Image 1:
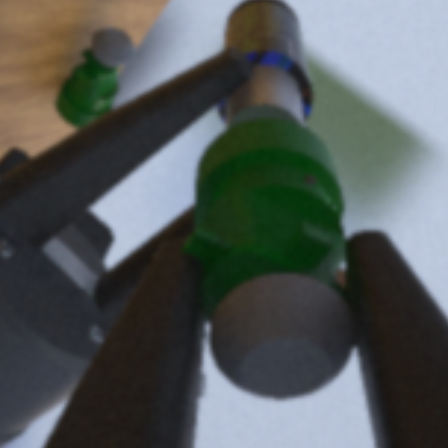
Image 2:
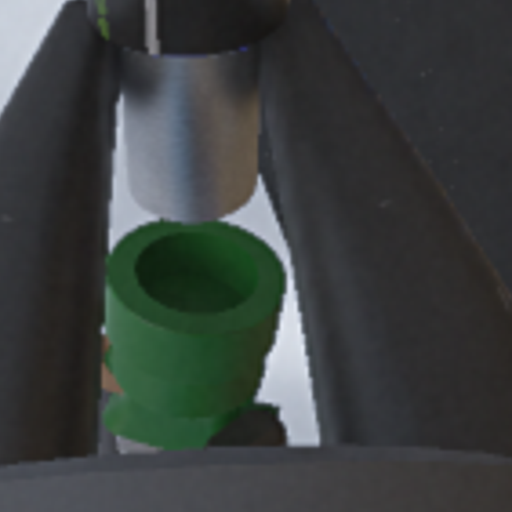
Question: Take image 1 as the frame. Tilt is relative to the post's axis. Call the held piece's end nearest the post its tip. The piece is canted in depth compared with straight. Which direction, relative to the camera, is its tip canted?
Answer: Toward the camera

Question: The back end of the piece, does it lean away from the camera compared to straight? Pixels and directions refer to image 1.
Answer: Yes

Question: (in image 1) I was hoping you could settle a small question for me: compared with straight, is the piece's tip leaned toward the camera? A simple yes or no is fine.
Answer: Yes

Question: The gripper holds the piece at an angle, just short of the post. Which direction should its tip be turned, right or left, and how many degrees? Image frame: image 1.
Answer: Right, 2 degrees

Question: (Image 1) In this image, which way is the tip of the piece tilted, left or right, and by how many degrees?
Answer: Left, 2 degrees
